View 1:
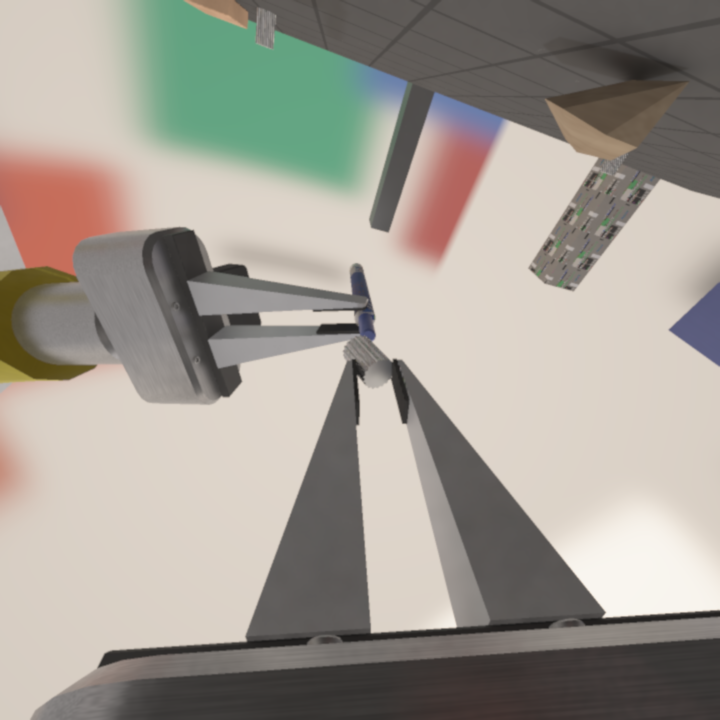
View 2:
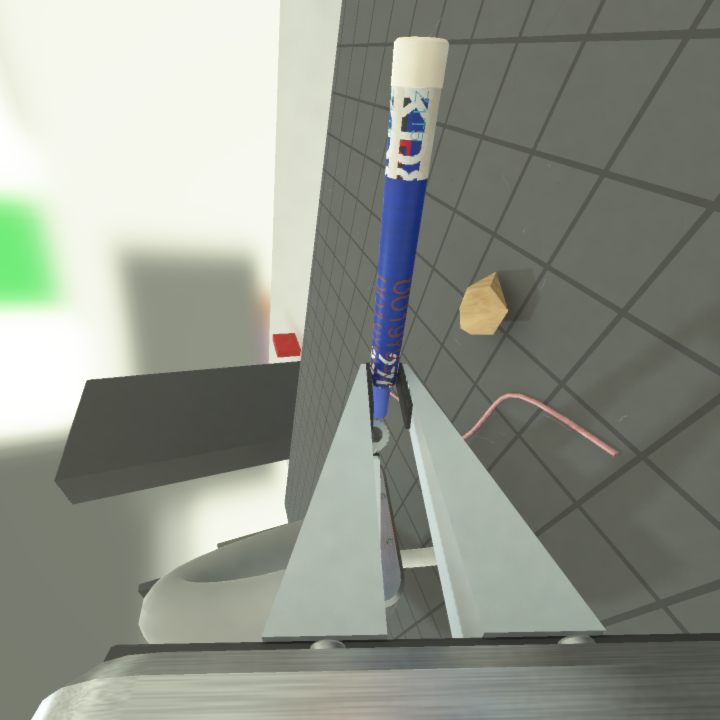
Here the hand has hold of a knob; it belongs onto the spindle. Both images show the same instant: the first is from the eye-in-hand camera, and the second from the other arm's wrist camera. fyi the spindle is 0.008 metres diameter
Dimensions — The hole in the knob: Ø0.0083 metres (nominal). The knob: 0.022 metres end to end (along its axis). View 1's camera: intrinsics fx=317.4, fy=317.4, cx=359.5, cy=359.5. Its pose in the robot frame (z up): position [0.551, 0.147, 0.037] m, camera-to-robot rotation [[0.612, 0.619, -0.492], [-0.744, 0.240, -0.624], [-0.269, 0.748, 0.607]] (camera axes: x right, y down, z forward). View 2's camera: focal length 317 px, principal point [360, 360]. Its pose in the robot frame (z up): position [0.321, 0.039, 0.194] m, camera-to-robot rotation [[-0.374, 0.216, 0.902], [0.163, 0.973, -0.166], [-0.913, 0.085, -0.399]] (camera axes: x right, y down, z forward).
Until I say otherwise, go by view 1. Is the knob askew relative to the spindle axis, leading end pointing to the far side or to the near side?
Near side

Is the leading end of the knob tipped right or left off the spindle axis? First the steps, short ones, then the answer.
Leading end at [357, 349]
20 mm back along its center line: [377, 371]
If it were straight, that would be at [359, 370]
The difference has a component of 17.4 px right
At about 2.29 px/mm, that's 17.4 / 2.29 = 7.6 mm
Its tail end leans asin(7.6 / 20) = 22° that way, so its leading end points left
So: Left

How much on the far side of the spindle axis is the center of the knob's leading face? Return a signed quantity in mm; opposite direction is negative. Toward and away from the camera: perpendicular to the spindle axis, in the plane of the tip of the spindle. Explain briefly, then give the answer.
View 1: leading end at [357, 349], spindle at [368, 336]
View 2: leading end at [374, 434], spindle at [378, 413]
Let g be the gap along the axis, d the offset away from view 1's camera, and s the offset to the right in view 1
s ≈ -6.4 mm
In view 1 it looks 5.1 mm out along the axis: 0.44 g + 0.9 d + 0.04 s = 5.1
In view 2 it looks 10.6 mm out along the axis: 0.64 g + 0.08 d - 0.77 s = 10.6
Solving: g = 8.6 mm, d = 1.7 mm
So: 1.7

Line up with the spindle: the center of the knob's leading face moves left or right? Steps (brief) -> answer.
Leading end at [357, 349], spindle at [368, 336]
Gap along the axis ≈ 8.8 mm
Pushed straight on, it lands at [356, 341]
Its miss has a component of 12.5 px left
Scale that way ≈ 1.96 px/mm
Offset = 12.5 / 1.96 = 6.4 mm
So: Right
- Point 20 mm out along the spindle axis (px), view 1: [371, 355]
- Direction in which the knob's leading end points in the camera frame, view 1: [-0.45, -0.52, 0.73]
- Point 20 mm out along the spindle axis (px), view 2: [376, 437]
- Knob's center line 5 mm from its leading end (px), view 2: [372, 436]
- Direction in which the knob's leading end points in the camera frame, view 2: [0.16, -0.43, -0.89]
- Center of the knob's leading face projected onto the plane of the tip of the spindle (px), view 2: [375, 423]
